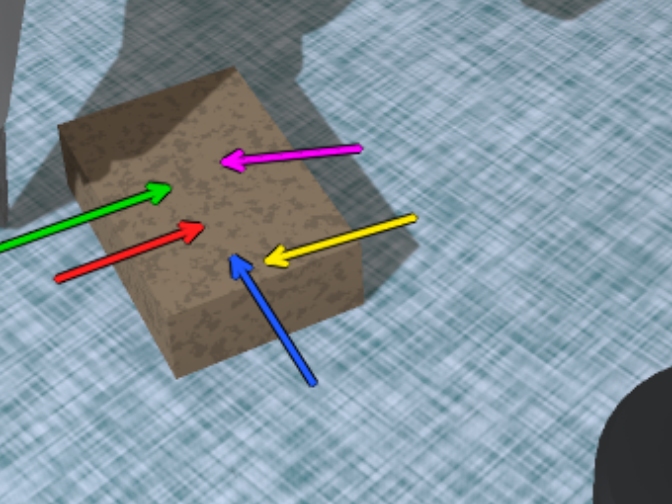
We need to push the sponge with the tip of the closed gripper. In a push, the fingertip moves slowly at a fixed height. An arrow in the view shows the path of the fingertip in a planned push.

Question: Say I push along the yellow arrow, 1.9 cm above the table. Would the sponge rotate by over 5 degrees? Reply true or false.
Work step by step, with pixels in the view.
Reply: The push goes from [413, 217] to [268, 260].
In the view, it goes mostly left.
The center of mass is at [206, 212]. Projected to the push's height, it's at [205, 201].
The push's line passes below the center of mass.
Pushing left, below the center of mass, turns it clockwise.
Answer: true
